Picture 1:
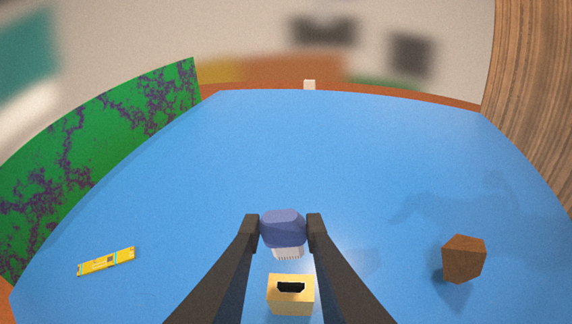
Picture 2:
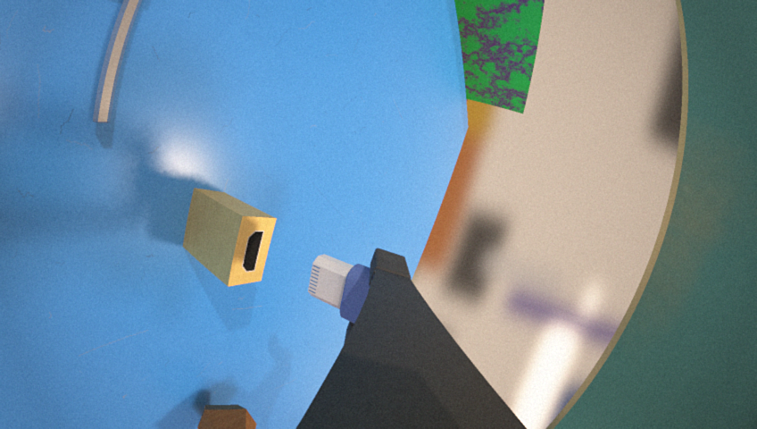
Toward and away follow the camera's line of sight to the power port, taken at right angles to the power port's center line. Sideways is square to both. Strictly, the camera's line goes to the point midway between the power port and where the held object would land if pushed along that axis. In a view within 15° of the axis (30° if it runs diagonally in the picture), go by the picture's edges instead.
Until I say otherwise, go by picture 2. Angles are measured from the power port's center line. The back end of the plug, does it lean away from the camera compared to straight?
No
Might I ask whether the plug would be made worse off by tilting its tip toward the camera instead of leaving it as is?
No
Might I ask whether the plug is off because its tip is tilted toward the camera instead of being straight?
No
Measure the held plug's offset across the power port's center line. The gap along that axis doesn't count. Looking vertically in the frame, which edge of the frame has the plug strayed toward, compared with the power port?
The top edge
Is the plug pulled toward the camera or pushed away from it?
pushed
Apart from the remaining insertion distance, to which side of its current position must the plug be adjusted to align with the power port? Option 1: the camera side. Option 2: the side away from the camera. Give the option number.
1
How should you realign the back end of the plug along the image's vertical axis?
Tilt it down
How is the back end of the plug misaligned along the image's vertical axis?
Tilted up
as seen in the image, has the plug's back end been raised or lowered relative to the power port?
it's been raised.
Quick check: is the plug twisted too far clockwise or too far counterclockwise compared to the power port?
counterclockwise
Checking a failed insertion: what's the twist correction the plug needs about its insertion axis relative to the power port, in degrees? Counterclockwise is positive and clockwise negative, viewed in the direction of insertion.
-5°
